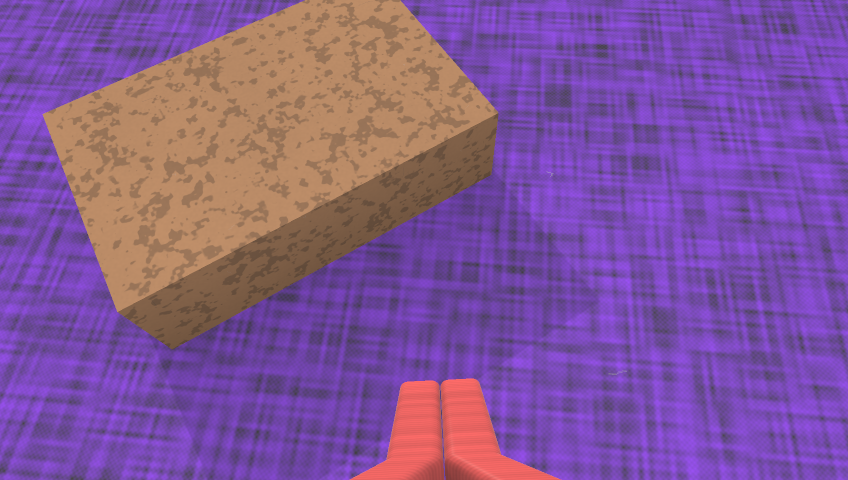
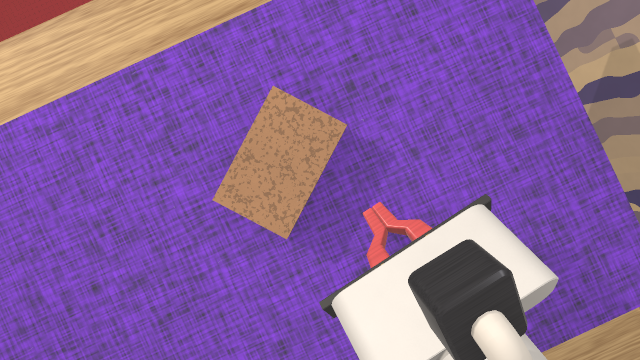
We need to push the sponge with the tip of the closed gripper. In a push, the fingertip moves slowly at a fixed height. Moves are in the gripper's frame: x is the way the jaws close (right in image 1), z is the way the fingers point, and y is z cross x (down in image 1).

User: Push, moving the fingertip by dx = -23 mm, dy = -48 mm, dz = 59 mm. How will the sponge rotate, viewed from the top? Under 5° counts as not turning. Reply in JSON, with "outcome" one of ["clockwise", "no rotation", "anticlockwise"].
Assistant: {"outcome": "anticlockwise"}

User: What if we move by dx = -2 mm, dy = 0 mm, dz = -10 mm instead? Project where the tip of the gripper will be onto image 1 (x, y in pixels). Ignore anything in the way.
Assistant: [430, 438]

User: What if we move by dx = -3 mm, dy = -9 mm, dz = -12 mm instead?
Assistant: [426, 403]

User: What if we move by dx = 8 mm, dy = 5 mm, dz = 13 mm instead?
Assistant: [473, 379]
